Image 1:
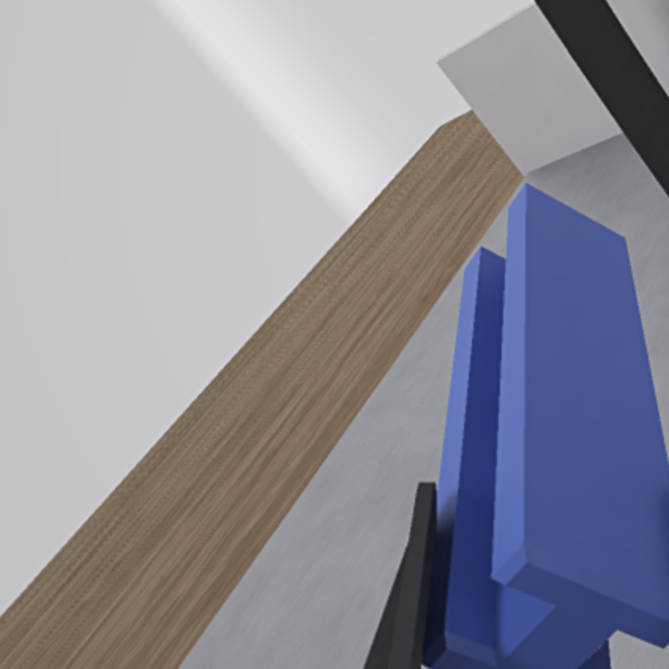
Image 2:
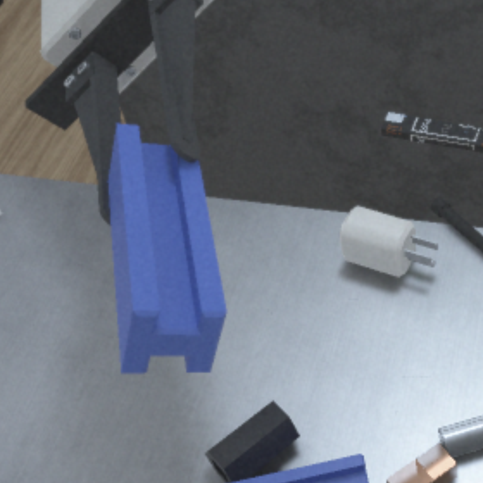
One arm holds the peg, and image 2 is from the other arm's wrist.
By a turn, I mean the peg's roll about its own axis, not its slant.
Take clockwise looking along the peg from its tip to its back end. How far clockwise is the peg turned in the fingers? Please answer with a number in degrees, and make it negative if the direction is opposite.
-31
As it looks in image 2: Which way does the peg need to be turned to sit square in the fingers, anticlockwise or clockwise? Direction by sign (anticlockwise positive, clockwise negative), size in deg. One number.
-31
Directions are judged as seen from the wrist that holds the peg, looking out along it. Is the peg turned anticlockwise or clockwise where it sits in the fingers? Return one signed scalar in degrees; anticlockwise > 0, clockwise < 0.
-31
